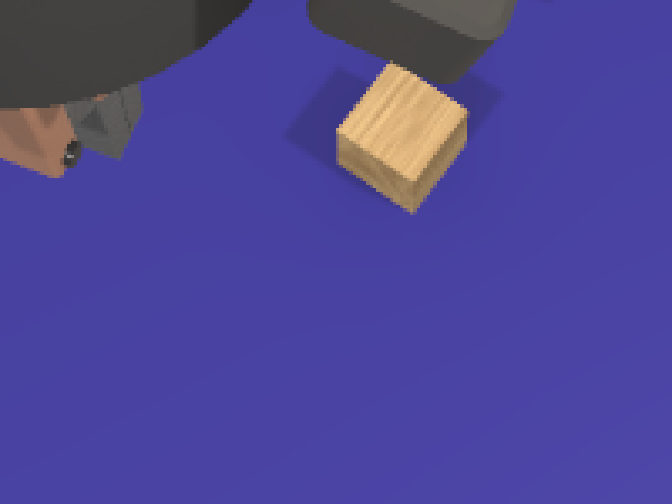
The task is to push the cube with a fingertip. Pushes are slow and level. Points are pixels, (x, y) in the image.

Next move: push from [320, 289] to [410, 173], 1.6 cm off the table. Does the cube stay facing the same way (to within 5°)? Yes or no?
No
